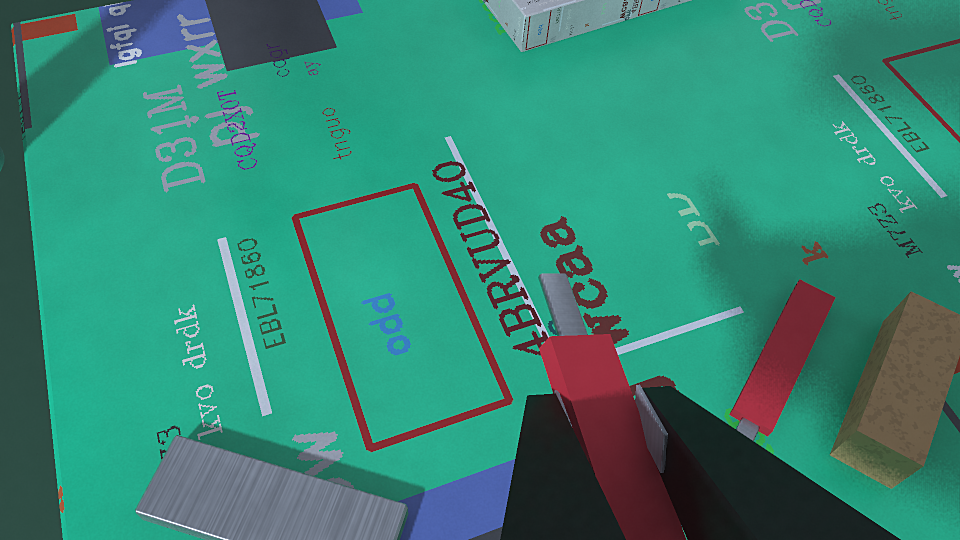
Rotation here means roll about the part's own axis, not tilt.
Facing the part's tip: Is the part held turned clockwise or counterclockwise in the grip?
counterclockwise

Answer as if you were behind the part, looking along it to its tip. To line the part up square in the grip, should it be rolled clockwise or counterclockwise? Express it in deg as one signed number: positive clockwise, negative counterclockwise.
-19.9

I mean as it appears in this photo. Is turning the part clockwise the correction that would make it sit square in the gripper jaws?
no
